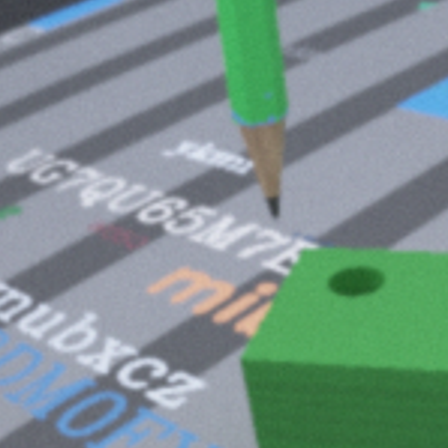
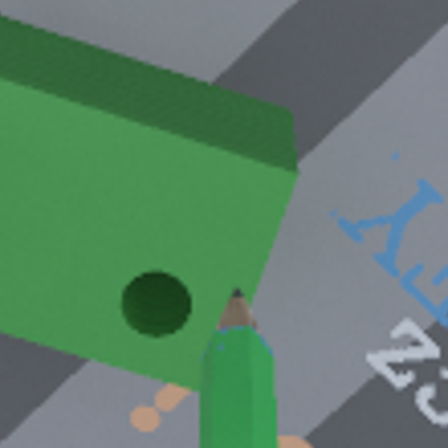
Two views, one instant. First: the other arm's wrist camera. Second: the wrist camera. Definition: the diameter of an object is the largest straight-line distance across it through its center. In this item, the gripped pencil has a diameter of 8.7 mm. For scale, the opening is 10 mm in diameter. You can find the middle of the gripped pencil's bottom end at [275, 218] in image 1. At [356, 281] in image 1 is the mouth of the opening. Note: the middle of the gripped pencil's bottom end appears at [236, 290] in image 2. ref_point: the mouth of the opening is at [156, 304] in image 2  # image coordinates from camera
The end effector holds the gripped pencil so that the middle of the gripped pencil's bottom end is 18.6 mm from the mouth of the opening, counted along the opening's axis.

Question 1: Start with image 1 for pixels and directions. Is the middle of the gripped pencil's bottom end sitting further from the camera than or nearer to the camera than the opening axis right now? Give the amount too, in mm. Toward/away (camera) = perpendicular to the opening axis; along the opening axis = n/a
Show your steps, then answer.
Image 1: leading end at [275, 218], opening at [356, 281]
Image 2: leading end at [236, 290], opening at [156, 304]
Let g be the gap along the axis, d the offset away from image 1's camera, and s the offset to the right in image 1
s ≈ -11.6 mm
In image 1 it looks 11.1 mm out along the axis: 0.86 g + 0.5 d + 0.02 s = 11.1
In image 2 it looks -3.1 mm out along the axis: 0.39 g + 0.91 d + 0.14 s = -3.1
Solving: g = 18.8 mm, d = -9.7 mm
Answer: 9.7 mm nearer

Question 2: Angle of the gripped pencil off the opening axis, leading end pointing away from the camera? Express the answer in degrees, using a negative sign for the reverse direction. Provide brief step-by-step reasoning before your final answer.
If it were straight, the gripped pencil would be seen about 63° from end-on
It's seen about 69° from end-on
Its back end leans 69 - 63 = 6° further from the camera, so its leading end points nearer to the camera
Answer: -6
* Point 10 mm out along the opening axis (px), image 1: [350, 229]
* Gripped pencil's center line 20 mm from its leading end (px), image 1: [258, 95]
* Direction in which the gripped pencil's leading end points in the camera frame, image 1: [0.06, 0.90, 0.42]
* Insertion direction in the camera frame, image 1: [0.04, 0.86, 0.51]
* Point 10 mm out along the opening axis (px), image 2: [152, 332]
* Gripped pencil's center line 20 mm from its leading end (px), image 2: [237, 369]
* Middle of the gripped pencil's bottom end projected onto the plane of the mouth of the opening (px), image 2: [237, 240]
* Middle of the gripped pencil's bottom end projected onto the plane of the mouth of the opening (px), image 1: [291, 319]

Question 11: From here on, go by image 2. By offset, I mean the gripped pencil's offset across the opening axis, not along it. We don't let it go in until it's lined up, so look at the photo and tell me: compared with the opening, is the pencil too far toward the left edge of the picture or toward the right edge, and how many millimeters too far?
Toward the right edge, 10.7 mm
